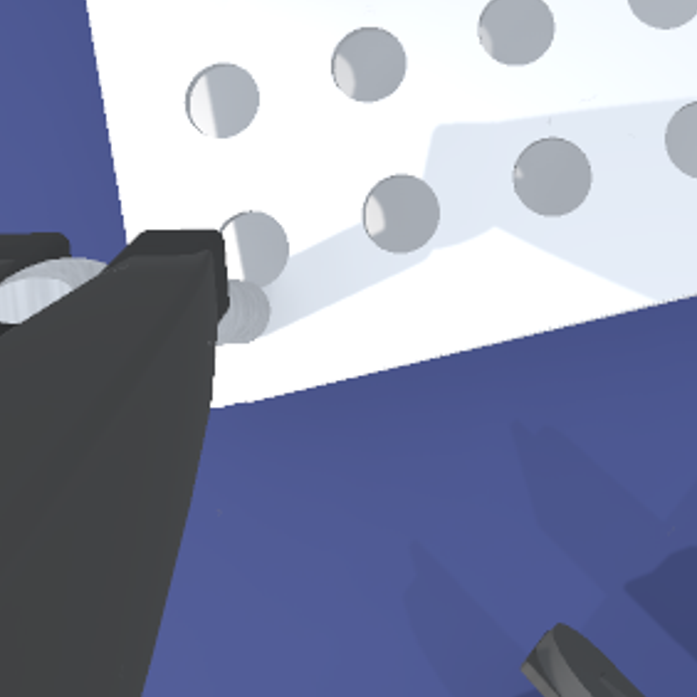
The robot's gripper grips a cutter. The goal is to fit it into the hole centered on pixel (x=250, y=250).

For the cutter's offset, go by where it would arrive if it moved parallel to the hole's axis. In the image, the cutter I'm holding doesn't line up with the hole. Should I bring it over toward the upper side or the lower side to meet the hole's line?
upper
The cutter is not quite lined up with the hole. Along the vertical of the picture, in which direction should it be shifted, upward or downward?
Upward
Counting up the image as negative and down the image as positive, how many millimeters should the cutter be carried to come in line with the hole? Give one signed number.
-8 mm
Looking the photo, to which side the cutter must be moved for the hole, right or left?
Right
